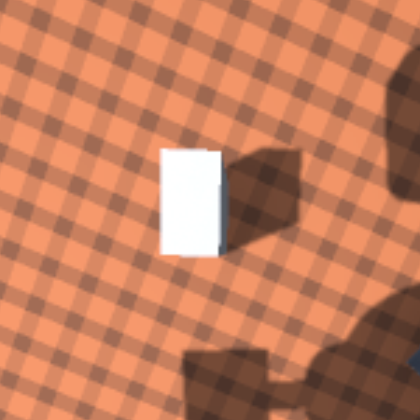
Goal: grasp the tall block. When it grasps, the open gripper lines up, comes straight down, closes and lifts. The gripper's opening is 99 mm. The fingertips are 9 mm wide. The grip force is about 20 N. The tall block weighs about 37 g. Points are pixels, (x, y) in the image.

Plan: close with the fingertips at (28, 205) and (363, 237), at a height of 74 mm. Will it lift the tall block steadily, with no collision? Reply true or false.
true
